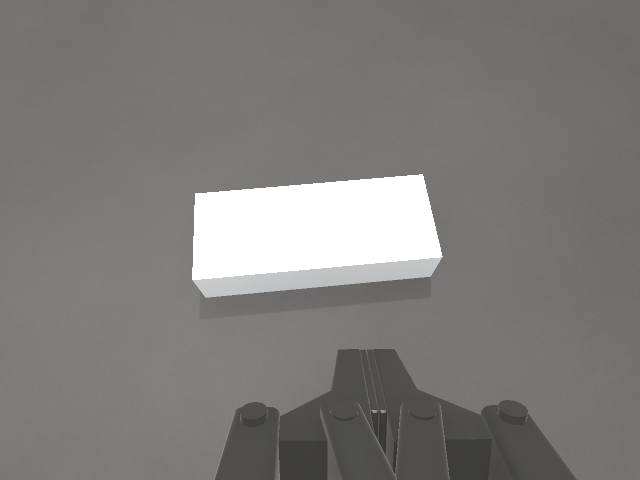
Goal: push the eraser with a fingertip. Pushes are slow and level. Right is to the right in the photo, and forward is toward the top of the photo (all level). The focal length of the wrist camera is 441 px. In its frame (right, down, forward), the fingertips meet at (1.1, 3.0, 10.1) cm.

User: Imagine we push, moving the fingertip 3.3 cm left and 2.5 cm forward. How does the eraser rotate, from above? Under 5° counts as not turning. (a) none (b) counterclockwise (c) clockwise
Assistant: c
